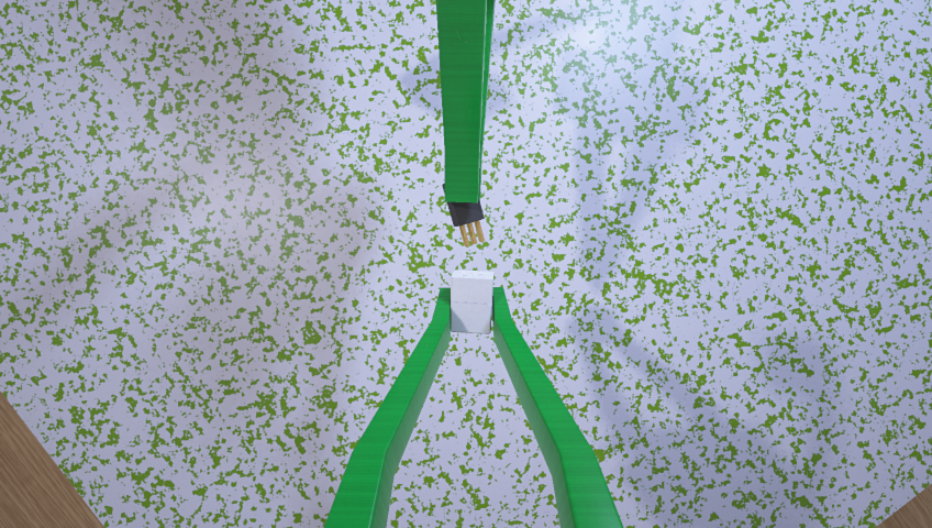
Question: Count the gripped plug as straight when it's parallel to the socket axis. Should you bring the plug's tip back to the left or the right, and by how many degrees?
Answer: The left, 17.2°
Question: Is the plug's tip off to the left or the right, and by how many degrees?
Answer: The right, 17.2°
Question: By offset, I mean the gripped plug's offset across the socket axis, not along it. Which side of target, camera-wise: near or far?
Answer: Far.
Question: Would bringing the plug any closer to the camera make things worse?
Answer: No
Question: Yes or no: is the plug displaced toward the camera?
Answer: No
